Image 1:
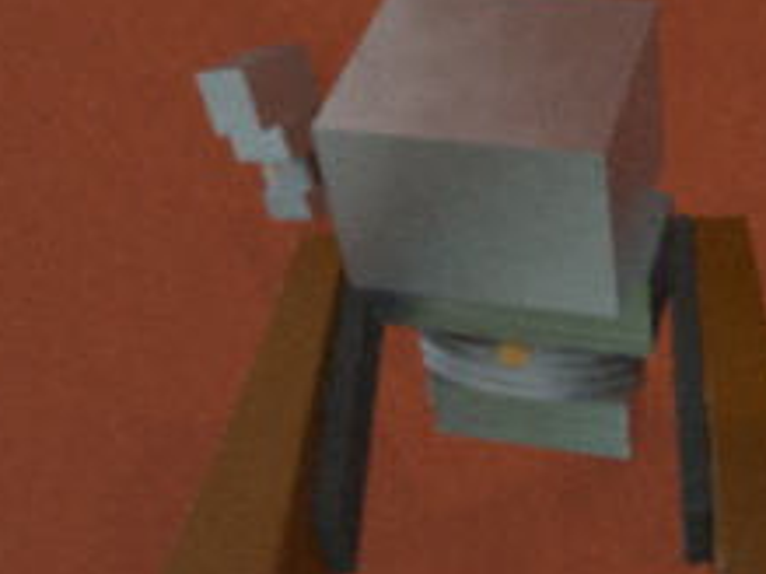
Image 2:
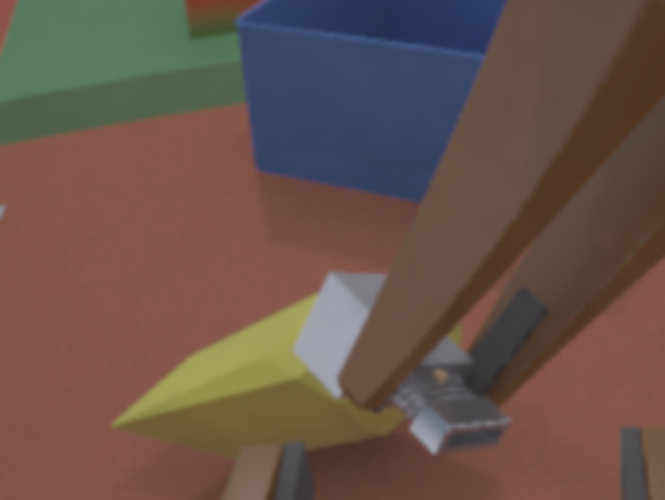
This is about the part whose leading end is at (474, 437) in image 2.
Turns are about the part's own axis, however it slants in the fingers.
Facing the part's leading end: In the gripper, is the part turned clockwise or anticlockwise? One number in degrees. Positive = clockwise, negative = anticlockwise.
-13
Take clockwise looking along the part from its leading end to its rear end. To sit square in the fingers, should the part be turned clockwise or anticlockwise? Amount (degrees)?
13° clockwise
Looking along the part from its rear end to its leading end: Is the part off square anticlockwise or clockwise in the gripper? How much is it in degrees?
13° clockwise
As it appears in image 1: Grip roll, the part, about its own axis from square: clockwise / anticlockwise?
clockwise
